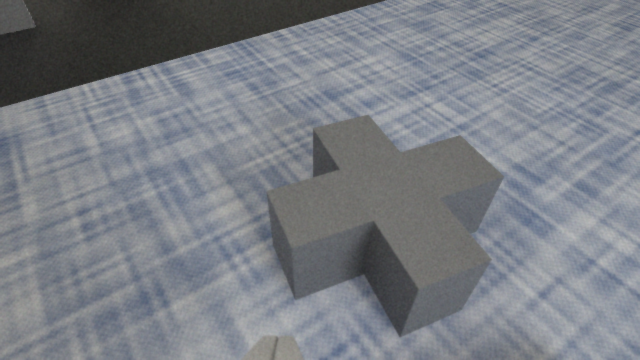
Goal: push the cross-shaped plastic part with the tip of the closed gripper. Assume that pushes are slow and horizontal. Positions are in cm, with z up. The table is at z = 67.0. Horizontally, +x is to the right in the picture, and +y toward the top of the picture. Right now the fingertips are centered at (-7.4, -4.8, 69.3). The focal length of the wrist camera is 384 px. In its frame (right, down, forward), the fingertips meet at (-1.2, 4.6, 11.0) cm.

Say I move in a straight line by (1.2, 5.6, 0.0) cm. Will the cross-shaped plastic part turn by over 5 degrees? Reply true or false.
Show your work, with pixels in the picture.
The push goes from (278, 341) to (319, 196).
In the picture, it goes mostly up.
The center of mass is at (382, 213). Projected to the push's height, it's at (384, 202).
The push's line passes left of the center of mass.
Pushing up, left of the center of mass, turns it clockwise.
Answer: true

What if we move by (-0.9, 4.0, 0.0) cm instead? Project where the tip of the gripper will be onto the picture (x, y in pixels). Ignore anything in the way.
(262, 228)
